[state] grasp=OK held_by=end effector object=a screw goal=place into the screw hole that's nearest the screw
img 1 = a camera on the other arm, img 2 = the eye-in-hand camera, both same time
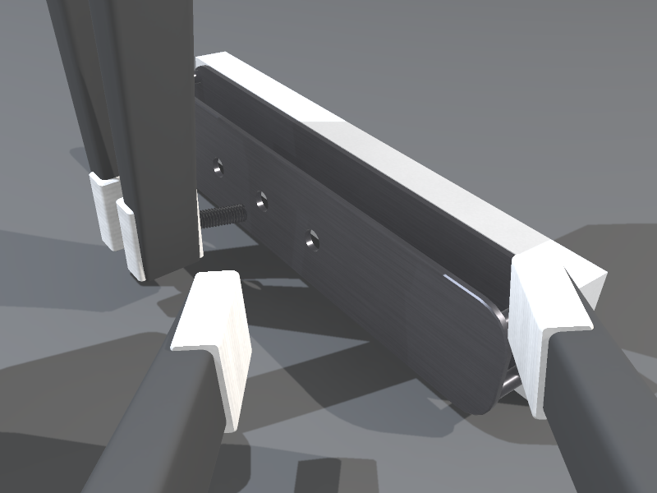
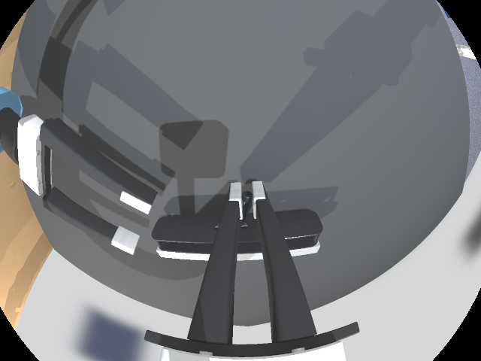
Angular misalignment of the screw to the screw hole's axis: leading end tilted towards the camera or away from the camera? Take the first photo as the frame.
Towards
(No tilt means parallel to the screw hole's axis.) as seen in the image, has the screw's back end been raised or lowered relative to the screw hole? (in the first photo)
it's been raised.
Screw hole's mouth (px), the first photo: (261, 201)
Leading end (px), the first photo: (243, 212)
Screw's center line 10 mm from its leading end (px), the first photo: (214, 217)
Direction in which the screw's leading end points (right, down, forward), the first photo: [0.88, -0.18, 0.44]
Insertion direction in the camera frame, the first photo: [0.78, -0.31, 0.54]
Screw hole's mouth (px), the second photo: (244, 226)
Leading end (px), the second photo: (242, 220)
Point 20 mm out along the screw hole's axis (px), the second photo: (243, 211)
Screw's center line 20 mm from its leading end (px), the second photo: (245, 205)
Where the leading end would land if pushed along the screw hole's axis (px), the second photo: (243, 225)
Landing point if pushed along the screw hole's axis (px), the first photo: (264, 205)
